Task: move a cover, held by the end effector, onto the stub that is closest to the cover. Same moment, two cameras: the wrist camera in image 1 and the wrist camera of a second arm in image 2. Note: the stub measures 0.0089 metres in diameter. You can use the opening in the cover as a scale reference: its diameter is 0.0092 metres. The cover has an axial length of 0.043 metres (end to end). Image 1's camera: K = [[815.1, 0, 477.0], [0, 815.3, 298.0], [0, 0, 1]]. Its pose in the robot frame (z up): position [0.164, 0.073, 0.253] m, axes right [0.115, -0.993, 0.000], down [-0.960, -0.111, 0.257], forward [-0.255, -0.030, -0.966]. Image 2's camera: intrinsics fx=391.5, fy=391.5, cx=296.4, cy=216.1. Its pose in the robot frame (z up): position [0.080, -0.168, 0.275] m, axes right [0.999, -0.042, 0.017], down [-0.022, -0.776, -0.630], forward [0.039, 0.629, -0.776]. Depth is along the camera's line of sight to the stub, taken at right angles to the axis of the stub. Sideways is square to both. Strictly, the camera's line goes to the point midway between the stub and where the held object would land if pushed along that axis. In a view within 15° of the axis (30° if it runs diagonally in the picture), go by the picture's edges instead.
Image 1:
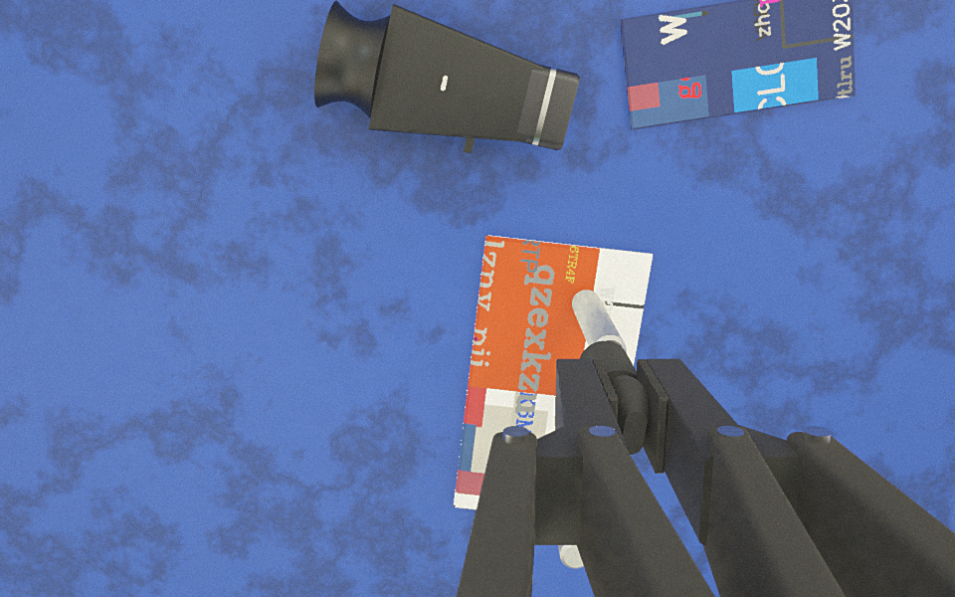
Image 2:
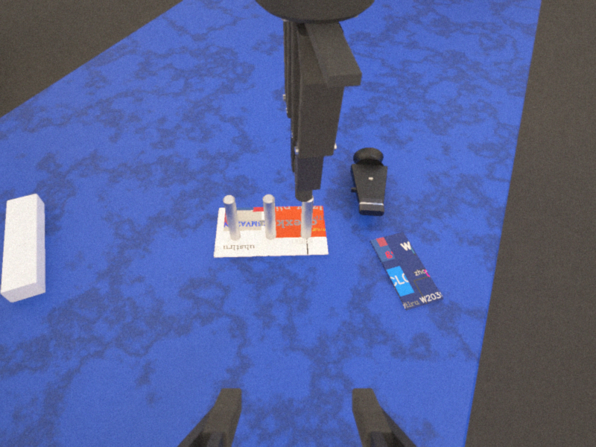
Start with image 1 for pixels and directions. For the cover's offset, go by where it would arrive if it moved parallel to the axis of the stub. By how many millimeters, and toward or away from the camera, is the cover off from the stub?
2.2 mm away from the camera.
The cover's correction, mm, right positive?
2.8 mm
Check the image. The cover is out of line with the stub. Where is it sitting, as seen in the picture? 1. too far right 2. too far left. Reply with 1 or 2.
2
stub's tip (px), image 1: [610, 352]
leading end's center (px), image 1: [603, 364]
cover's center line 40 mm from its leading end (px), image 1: [631, 427]
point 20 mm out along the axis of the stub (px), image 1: [623, 379]
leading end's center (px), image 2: [303, 195]
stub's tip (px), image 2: [308, 196]
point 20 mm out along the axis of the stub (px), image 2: [309, 178]
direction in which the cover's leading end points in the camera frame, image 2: [-0.02, 0.63, 0.78]
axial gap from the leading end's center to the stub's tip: 0.2 mm
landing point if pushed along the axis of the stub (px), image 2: [303, 195]
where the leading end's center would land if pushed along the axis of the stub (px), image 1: [603, 364]
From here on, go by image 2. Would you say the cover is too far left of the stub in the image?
Yes
